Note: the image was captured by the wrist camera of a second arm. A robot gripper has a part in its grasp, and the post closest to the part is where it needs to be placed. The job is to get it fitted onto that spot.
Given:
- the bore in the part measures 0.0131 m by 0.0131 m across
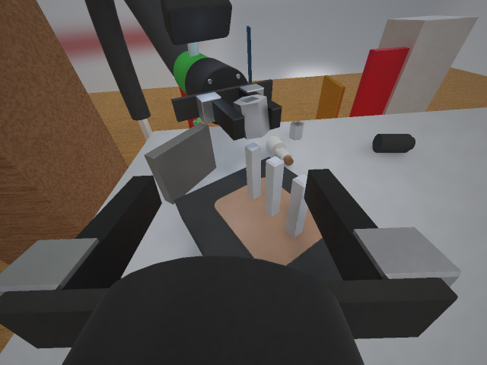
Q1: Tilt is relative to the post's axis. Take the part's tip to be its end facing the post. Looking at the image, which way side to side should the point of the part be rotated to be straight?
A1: Left

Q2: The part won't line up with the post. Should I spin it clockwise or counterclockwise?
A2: Spin it 7° counterclockwise.

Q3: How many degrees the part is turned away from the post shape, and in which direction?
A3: 7° clockwise

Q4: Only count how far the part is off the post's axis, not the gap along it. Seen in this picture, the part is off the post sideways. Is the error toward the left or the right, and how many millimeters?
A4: Toward the right, 2.1 mm
